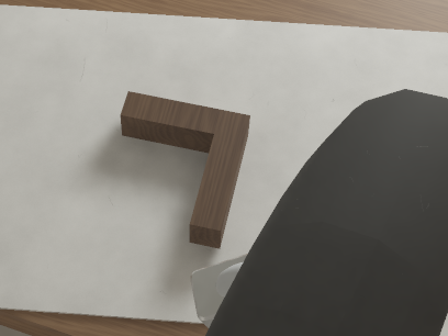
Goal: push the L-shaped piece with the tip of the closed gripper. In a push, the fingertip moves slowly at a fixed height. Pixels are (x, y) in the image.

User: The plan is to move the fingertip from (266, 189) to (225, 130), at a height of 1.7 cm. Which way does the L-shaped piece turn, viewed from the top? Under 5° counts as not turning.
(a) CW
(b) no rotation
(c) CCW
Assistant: c
